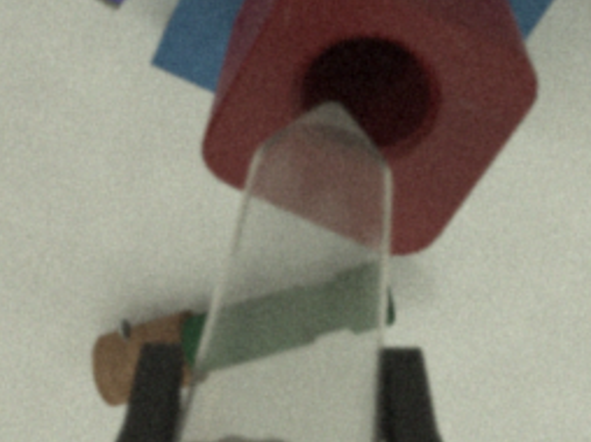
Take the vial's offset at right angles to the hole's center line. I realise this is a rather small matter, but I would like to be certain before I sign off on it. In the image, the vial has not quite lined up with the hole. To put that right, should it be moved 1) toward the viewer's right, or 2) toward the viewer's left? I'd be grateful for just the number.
1
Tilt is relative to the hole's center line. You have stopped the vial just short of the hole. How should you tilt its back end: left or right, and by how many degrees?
Right, 4°
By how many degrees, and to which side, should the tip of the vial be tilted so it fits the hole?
4° to the left
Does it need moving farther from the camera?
No.
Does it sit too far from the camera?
Yes.
